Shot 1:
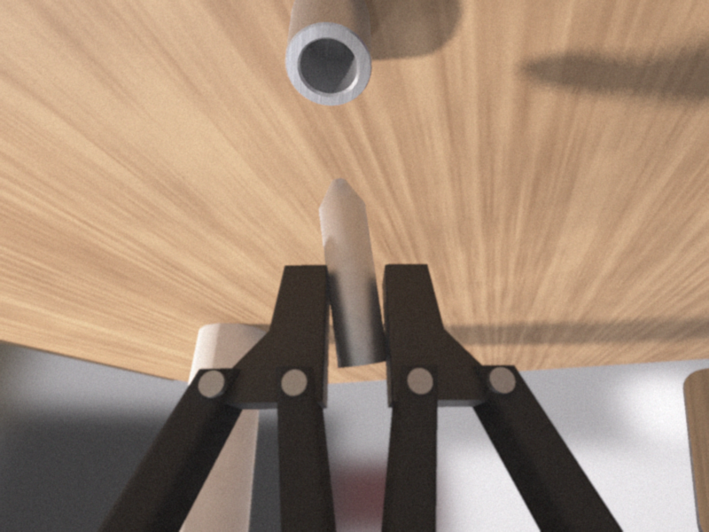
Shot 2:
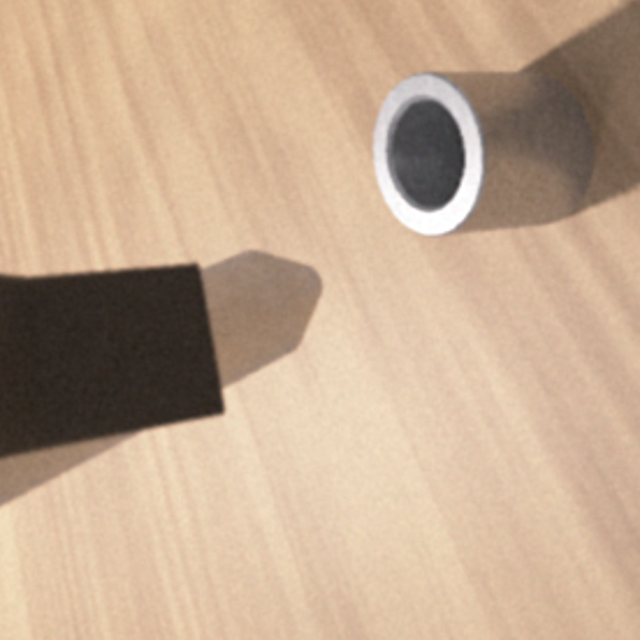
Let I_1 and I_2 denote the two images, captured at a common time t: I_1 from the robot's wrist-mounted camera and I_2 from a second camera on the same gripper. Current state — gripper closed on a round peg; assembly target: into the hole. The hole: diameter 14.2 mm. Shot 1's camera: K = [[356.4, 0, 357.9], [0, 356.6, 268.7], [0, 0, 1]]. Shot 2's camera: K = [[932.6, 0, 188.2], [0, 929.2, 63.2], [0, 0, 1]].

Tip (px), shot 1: (338, 182)
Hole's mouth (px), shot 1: (328, 69)
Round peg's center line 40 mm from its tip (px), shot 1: (360, 341)
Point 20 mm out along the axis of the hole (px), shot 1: (326, 126)
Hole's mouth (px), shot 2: (423, 153)
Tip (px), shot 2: (309, 281)
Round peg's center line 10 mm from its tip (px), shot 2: (244, 312)
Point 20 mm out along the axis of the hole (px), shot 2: (294, 159)
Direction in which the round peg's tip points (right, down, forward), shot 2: [0.76, -0.17, 0.63]
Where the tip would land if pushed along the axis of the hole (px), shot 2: (465, 263)
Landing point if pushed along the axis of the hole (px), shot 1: (340, 119)
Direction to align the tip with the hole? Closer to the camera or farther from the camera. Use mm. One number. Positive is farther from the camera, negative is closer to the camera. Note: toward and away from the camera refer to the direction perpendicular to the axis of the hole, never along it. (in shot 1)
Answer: -14.5
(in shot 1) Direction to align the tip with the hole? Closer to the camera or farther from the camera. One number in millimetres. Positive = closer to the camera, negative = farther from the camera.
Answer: 14.5
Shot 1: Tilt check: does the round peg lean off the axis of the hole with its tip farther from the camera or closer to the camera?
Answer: Closer
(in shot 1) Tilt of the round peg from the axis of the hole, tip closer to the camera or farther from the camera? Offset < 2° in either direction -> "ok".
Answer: Closer
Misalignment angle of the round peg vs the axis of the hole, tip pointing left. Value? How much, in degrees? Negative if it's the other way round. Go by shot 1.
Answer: 9
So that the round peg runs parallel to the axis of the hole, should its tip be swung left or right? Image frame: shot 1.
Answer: Right
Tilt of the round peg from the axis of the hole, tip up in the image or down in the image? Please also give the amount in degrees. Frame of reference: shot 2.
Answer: Up, 12°
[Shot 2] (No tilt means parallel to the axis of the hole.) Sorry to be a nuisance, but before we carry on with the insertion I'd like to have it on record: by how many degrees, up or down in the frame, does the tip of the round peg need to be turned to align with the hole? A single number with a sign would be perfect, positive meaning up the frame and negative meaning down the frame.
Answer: -12°
